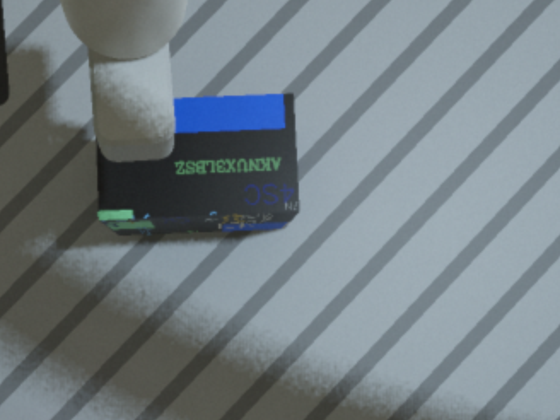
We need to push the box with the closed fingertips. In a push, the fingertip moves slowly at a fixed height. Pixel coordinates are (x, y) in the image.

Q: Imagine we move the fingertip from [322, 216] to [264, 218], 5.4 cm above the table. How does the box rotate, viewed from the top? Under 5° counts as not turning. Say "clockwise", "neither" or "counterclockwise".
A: clockwise
